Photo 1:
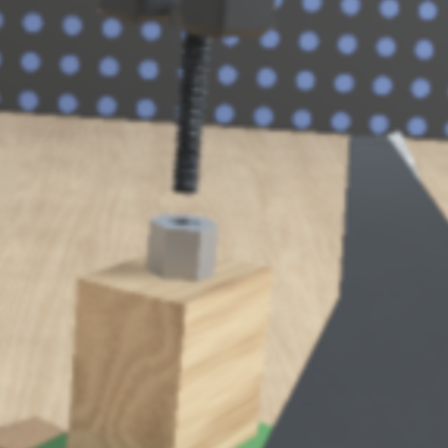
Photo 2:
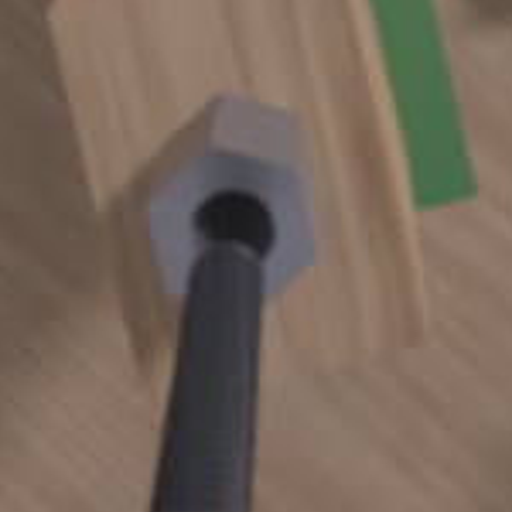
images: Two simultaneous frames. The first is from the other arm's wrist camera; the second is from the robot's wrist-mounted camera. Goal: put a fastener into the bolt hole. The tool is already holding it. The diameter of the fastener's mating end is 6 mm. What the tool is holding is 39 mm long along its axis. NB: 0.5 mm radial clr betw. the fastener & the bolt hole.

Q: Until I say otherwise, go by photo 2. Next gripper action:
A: It's lined up and straight, so push it straight in.
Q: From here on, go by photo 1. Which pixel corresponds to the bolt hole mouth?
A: (183, 221)
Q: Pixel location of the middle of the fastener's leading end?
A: (184, 192)
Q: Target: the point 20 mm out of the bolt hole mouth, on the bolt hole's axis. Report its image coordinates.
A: (190, 127)
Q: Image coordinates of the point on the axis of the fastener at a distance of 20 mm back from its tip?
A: (192, 96)
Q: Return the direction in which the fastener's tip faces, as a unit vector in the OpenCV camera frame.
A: [-0.07, 0.99, 0.15]
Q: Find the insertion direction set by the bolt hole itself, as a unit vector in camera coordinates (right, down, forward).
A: [-0.06, 0.99, 0.15]
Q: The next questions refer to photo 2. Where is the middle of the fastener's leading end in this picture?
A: (227, 278)
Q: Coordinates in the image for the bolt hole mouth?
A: (232, 231)
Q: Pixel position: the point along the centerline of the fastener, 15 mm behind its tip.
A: (213, 397)
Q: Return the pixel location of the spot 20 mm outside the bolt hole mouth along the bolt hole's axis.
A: (214, 379)
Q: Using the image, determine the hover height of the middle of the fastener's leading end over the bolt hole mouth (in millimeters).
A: 6 mm
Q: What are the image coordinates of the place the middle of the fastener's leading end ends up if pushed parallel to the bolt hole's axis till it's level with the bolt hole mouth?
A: (232, 236)
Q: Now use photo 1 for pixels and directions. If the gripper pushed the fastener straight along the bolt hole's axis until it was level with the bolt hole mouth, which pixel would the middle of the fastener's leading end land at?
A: (182, 222)
